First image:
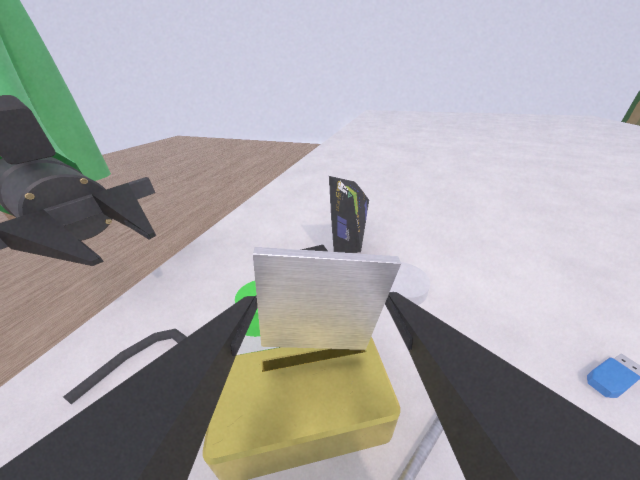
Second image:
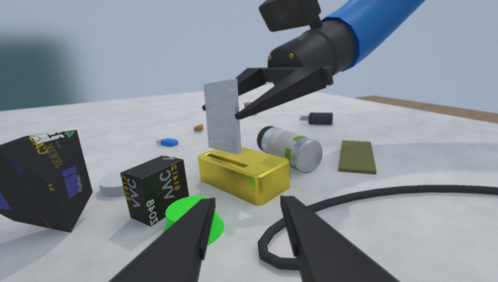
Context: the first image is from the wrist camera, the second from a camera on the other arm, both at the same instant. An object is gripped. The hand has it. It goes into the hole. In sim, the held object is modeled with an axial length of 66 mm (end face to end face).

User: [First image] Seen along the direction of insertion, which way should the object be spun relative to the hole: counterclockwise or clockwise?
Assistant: It should be spun counterclockwise.
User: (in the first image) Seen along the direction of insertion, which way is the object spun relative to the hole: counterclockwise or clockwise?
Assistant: It's spun clockwise.
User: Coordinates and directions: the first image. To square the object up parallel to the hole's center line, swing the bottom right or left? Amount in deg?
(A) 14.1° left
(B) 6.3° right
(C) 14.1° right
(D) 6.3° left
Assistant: B
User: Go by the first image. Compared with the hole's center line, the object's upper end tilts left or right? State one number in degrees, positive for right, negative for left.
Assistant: +6.3
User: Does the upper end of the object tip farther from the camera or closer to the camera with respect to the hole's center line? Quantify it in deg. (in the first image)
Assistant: closer, 6.0°
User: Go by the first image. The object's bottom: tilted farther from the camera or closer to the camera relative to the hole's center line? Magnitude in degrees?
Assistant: farther, 6.0°
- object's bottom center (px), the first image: (314, 344)
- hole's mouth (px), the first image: (314, 355)
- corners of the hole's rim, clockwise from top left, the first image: (262, 360), (362, 342), (365, 351), (262, 371)
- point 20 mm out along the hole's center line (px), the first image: (313, 333)
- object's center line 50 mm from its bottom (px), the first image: (324, 283)
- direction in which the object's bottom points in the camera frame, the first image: [-0.12, 0.78, 0.62]
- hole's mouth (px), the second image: (225, 159)
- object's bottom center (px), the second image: (223, 150)
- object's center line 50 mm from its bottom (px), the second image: (220, 99)
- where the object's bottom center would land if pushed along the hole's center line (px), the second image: (224, 159)
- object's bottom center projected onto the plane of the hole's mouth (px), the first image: (315, 355)
